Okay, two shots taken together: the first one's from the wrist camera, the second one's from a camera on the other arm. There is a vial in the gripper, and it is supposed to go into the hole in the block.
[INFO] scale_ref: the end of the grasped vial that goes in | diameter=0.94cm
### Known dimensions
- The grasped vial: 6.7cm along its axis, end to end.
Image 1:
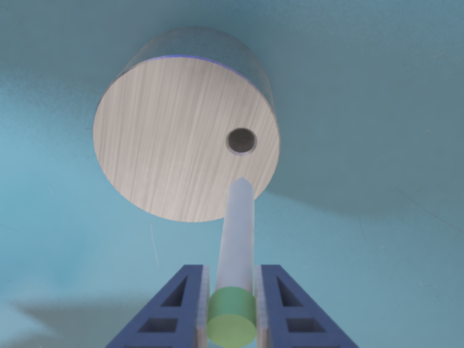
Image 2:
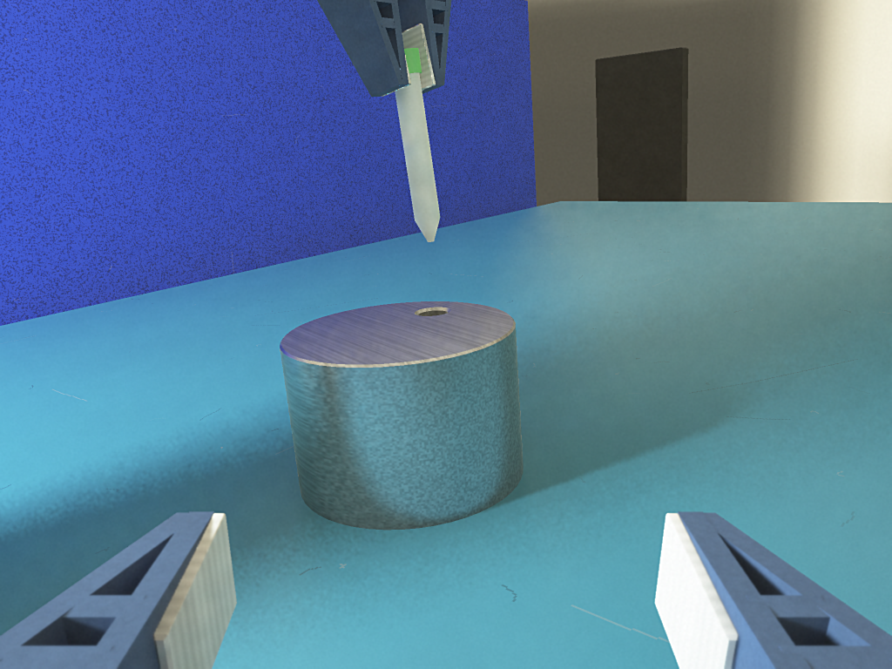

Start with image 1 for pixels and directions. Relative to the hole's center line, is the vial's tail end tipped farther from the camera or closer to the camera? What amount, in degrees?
closer, 3°

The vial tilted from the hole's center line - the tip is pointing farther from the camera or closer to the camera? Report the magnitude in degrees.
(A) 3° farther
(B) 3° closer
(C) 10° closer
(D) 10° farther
A

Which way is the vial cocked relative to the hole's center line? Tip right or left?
right

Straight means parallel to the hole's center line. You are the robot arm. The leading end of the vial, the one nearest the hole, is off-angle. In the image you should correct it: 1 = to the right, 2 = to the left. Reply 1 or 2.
2

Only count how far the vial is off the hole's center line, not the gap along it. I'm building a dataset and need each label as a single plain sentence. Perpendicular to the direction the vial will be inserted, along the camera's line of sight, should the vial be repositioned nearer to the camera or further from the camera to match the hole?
It should be repositioned nearer to the camera.
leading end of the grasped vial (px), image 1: (242, 179)
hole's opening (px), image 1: (241, 142)
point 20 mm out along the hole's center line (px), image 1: (241, 166)
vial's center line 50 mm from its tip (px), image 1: (234, 276)
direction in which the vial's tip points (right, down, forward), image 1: [0.06, -0.49, 0.87]
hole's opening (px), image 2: (432, 311)
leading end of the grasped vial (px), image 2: (430, 241)
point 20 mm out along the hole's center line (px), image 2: (428, 259)
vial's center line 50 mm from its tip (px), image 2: (409, 101)
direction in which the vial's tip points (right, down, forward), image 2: [0.14, 0.95, 0.27]
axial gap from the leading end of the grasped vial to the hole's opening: 27 mm
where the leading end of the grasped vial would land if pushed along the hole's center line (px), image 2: (436, 311)
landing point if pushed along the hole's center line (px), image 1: (241, 145)
